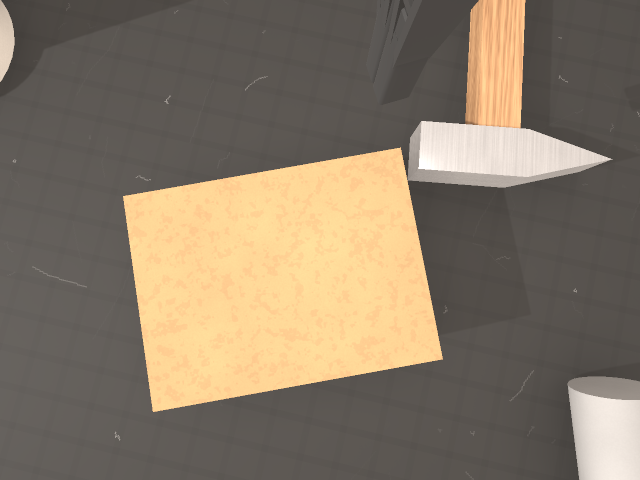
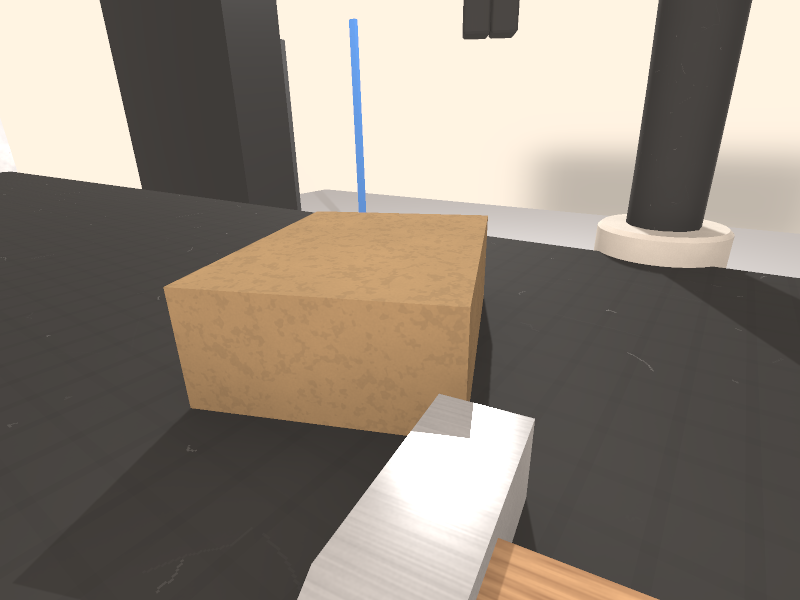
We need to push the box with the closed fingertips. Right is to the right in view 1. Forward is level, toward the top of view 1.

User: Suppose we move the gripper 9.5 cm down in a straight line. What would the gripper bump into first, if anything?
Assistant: The box
